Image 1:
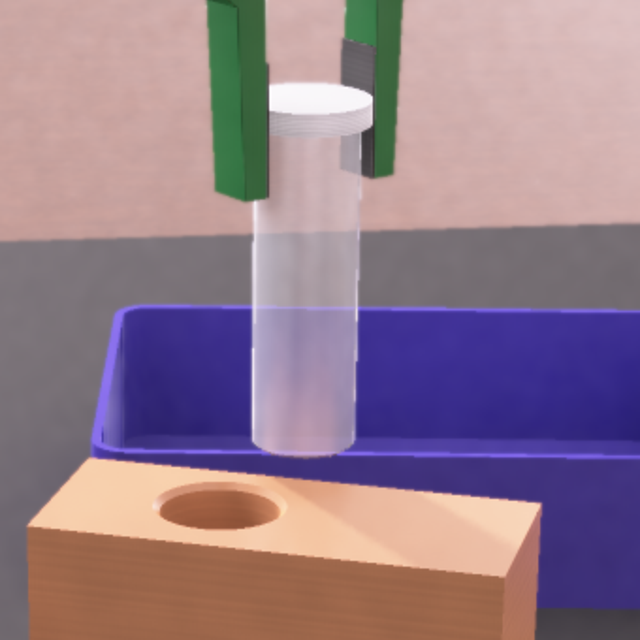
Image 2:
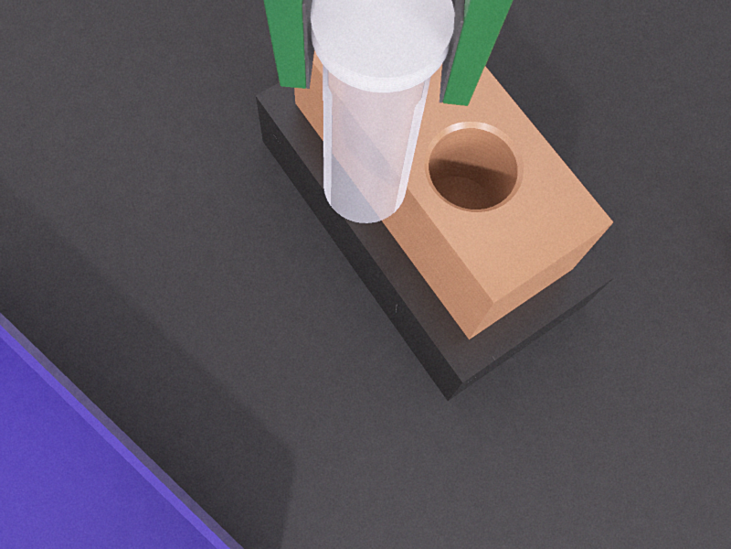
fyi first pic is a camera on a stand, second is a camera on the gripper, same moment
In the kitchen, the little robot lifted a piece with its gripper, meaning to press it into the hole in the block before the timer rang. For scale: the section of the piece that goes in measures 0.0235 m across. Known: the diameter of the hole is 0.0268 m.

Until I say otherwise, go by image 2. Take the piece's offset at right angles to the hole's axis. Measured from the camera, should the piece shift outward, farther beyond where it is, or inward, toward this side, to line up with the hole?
Outward

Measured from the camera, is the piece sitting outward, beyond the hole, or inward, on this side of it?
Inward

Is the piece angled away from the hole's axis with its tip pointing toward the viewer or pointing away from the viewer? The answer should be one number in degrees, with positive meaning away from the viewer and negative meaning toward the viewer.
0
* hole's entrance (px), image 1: x=219, y=505
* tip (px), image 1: x=303, y=442
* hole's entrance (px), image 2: x=474, y=166
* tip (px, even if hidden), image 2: x=364, y=186
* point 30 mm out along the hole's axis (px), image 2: x=493, y=115
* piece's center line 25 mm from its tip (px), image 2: x=369, y=145
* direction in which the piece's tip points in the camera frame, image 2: [-0.04, 0.32, 0.95]
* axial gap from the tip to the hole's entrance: 4.5 mm
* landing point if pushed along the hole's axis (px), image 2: x=364, y=192
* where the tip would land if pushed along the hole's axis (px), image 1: x=302, y=461
